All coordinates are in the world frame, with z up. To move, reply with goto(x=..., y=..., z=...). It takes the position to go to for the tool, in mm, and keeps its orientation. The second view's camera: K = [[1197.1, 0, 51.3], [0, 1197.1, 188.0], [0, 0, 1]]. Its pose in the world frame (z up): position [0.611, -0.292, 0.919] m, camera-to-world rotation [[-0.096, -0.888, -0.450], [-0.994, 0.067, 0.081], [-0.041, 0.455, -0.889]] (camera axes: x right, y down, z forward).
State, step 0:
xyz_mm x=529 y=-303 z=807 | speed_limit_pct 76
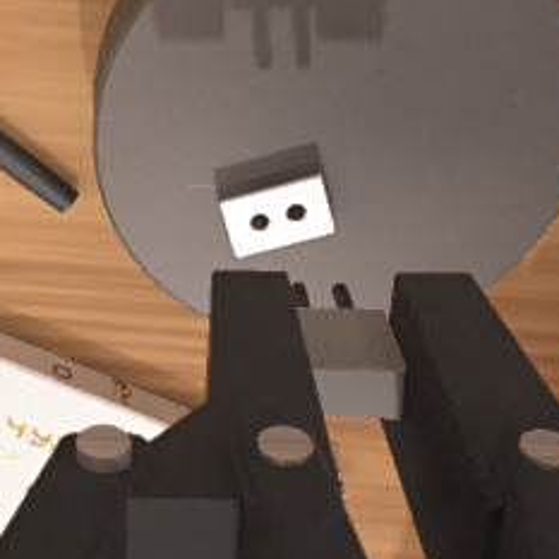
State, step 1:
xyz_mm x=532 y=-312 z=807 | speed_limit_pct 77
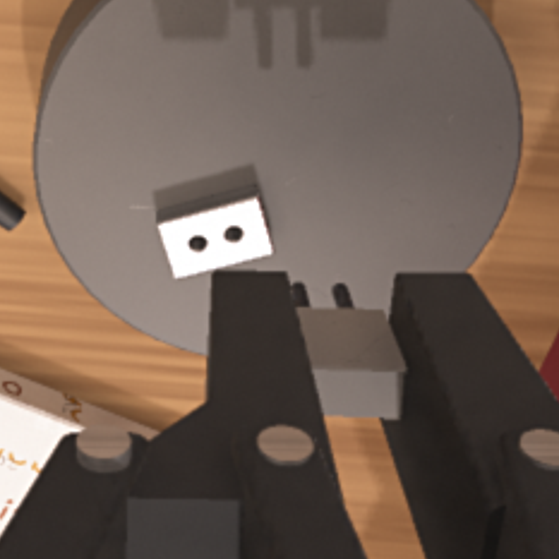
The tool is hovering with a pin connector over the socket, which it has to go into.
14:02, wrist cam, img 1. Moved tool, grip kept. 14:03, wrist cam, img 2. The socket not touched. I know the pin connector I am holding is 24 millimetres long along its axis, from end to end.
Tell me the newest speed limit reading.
77%

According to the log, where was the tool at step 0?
x=529 y=-303 z=807
